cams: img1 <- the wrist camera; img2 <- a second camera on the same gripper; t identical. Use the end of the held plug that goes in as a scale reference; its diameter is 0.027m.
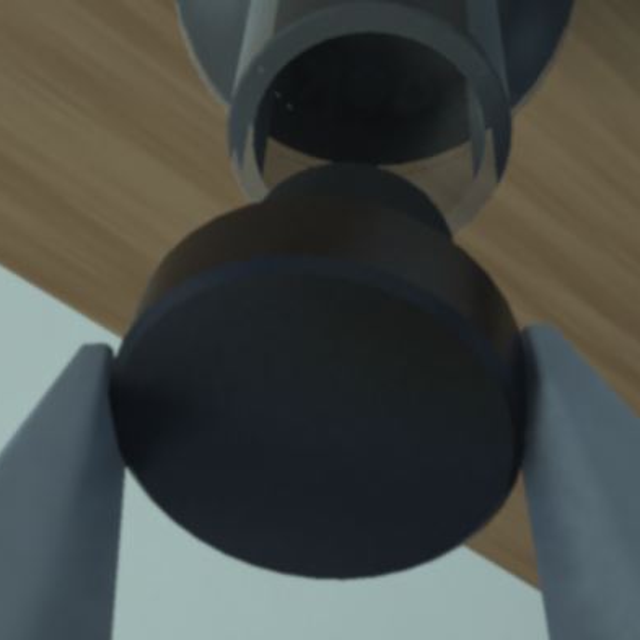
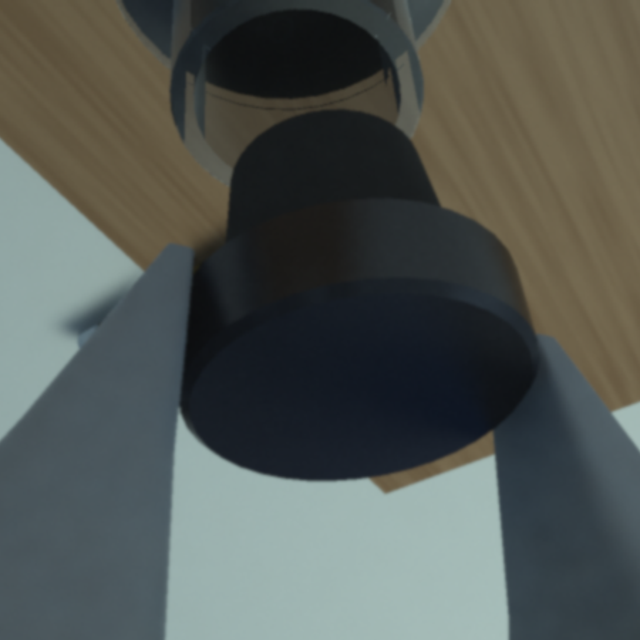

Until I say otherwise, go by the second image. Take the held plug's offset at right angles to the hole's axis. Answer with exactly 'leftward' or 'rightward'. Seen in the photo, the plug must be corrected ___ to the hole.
leftward
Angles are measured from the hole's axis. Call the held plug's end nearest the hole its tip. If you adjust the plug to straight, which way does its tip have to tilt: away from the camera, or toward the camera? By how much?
Away from the camera, 6 degrees
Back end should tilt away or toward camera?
toward
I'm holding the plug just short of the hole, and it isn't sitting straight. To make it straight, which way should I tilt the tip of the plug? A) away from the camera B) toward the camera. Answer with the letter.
A
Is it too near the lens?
Yes
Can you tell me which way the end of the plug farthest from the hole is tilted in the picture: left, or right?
Right
